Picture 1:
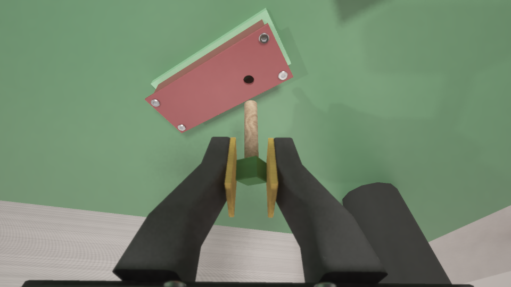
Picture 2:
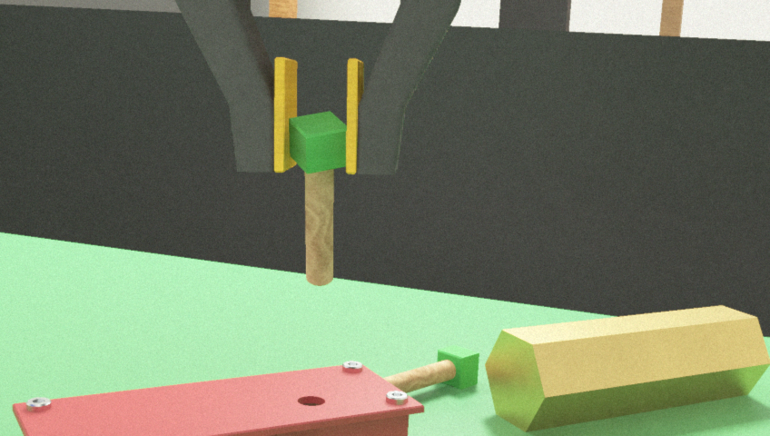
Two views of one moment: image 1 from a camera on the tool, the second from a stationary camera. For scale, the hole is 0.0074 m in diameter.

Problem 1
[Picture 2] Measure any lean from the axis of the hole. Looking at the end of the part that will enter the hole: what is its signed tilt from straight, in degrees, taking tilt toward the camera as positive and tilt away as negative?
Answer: -19°

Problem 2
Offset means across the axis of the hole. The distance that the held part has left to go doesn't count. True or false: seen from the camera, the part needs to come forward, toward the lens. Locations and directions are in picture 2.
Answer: True

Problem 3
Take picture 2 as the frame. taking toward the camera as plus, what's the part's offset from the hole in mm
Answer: -3.3 mm

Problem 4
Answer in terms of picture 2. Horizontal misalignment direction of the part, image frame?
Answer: right

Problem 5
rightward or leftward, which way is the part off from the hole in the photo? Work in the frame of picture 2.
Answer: rightward

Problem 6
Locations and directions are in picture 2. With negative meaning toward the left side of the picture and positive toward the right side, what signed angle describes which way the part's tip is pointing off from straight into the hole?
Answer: +2°

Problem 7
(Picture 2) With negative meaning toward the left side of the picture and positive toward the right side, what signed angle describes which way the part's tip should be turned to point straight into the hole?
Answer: -2°
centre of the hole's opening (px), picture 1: (248, 80)
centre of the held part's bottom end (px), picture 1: (250, 103)
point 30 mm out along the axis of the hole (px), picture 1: (249, 106)
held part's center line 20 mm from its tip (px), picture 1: (251, 135)
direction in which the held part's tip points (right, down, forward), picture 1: [-0.02, -0.90, 0.43]
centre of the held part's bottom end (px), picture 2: (319, 279)
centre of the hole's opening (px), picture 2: (311, 400)
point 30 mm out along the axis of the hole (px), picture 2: (315, 291)
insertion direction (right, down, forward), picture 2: [-0.05, 0.98, 0.18]
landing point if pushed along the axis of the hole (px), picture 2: (315, 396)
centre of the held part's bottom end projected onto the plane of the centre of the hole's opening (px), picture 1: (249, 75)

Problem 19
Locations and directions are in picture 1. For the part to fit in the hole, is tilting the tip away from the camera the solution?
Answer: Yes

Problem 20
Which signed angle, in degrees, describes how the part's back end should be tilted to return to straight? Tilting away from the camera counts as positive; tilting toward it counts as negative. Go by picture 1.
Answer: -19°

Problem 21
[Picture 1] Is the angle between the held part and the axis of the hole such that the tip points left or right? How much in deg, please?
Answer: 1° right
